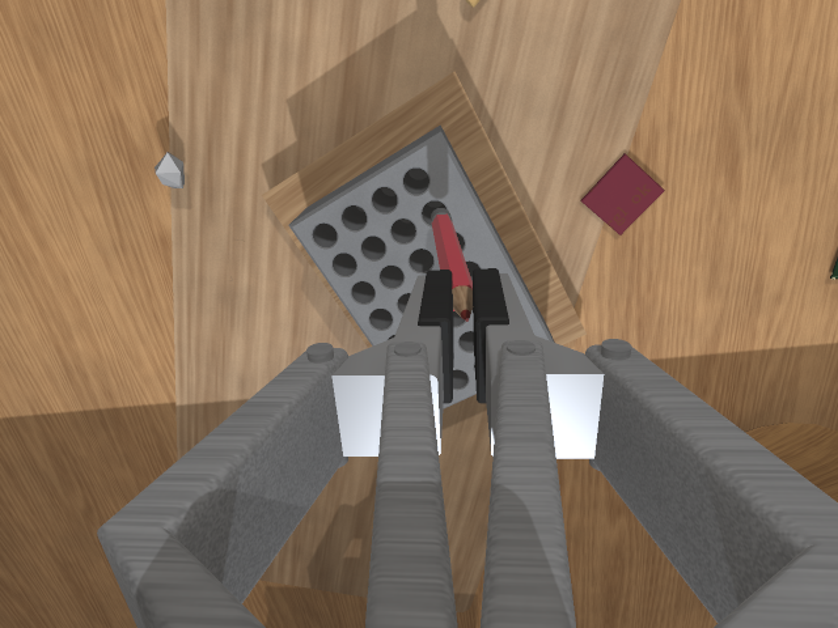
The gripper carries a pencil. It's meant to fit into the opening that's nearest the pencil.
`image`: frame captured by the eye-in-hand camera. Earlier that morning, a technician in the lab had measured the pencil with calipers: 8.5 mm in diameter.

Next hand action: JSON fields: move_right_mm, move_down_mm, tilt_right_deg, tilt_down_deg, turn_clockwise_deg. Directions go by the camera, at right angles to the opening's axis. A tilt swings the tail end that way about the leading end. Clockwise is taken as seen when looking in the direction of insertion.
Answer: {"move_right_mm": -2.5, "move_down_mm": 0.6, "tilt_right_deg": -3, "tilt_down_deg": 0, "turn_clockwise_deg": 0}
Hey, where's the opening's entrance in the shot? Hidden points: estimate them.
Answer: [434, 213]
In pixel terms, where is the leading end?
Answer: [440, 217]
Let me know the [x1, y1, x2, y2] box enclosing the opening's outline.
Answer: [421, 200, 447, 226]
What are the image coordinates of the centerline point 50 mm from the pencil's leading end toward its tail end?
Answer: [450, 253]
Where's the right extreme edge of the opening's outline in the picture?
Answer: [447, 213]
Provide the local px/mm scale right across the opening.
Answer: 2.3
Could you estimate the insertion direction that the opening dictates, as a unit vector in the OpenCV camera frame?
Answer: [0.05, -0.42, 0.91]
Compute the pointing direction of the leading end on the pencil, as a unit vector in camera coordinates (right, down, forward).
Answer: [-0.01, -0.42, 0.91]
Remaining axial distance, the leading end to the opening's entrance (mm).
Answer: Unclear from nearly end-on: roughly 0 to 17 mm. A look from the side would help.
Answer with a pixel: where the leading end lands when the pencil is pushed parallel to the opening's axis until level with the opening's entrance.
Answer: [440, 212]
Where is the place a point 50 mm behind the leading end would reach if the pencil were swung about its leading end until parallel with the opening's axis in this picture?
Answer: [441, 253]
